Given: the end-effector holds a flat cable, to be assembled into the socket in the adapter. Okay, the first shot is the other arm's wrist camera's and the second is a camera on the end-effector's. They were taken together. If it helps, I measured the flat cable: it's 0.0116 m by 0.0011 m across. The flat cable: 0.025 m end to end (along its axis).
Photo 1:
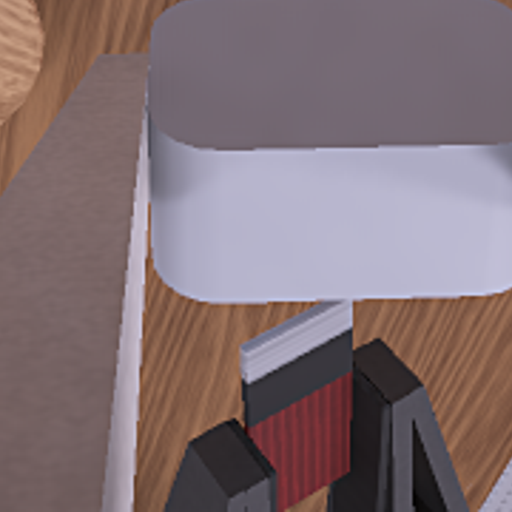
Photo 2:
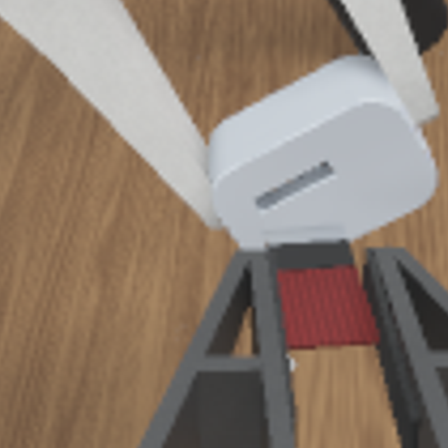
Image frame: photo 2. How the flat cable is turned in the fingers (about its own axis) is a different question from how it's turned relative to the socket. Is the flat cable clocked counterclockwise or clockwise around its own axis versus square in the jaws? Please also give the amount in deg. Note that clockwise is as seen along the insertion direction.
2° counterclockwise

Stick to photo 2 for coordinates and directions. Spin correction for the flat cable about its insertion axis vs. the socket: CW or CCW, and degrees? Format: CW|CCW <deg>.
CCW 29

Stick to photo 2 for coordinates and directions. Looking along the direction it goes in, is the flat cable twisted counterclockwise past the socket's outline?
No.

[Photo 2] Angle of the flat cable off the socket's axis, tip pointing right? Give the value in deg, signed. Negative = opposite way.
-3
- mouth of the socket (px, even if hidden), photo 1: [298, 233]
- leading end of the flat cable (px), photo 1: [297, 320]
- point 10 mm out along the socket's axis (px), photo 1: [295, 317]
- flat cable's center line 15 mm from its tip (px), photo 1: [299, 430]
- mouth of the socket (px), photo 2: [293, 188]
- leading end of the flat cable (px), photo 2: [303, 229]
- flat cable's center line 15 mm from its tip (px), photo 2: [320, 294]
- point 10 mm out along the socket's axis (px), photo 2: [300, 224]
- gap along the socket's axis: 10.8 mm
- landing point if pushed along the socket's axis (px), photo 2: [296, 189]
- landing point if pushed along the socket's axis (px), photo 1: [300, 230]
